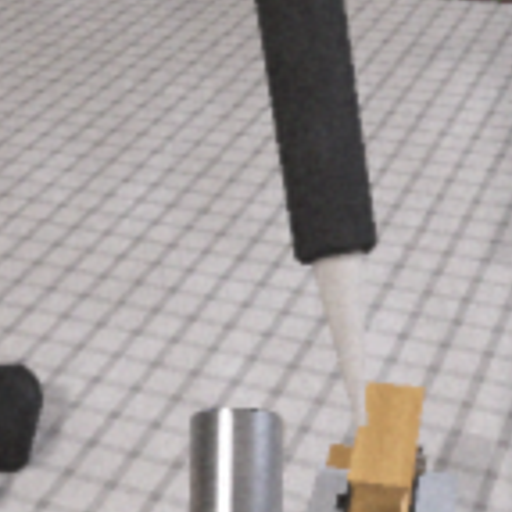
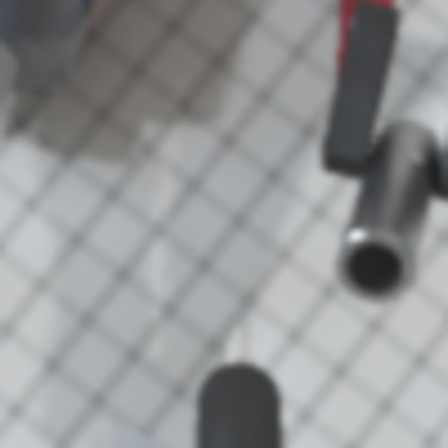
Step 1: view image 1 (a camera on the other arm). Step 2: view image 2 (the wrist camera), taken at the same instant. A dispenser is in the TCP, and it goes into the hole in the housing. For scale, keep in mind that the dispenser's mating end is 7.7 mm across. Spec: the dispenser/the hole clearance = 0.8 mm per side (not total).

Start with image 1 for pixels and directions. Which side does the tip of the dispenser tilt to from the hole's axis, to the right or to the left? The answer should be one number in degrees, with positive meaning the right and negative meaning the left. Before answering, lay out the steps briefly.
Tip at (361, 425)
50 mm back along its center line: (310, 79)
If it were straight, that would be at (367, 104)
The difference has a component of 59.1 px to the left
At about 6.73 px/mm, that's 59.1 / 6.73 = 8.8 mm
Its back end leans asin(8.8 / 50) = 10° that way, so its tip points to the right
=> +10
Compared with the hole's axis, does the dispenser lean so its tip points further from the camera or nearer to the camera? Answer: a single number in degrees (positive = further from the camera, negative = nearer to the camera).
+14
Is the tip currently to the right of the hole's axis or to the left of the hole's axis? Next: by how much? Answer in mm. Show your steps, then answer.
Tip at (361, 425), hole at (237, 416)
Gap along the axis ≈ 1.9 mm
Pushed straight in, it lands at (361, 438)
Its miss has a component of 123.6 px to the right
Scale that way ≈ 6.88 px/mm
Offset = 123.6 / 6.88 = 18.0 mm
=> right, 18.0 mm
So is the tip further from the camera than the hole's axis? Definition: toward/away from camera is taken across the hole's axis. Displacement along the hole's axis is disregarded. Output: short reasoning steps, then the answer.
Image 1: tip at (361, 425), hole at (237, 416)
Image 2: tip at (239, 330), hole at (374, 269)
Let g be the gap along the axis, d the offset away from image 1's camera, and s the offset to the right in image 1
s ≈ 18.0 mm
In image 1 it looks -1.1 mm out along the axis: 0.98 g - 0.18 d + 0.01 s = -1.1
In image 2 it looks 15.2 mm out along the axis: 0.52 g + 0.85 d - 0.04 s = 15.2
Solving: g = 1.9 mm, d = 17.6 mm
=> yes
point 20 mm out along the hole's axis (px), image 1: (240, 271)
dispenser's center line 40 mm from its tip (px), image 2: (239, 445)
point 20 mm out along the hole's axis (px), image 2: (354, 340)
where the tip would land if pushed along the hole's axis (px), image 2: (241, 324)
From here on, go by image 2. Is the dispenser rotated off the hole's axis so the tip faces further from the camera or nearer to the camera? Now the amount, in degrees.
further, 14°
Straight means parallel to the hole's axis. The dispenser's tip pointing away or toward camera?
away
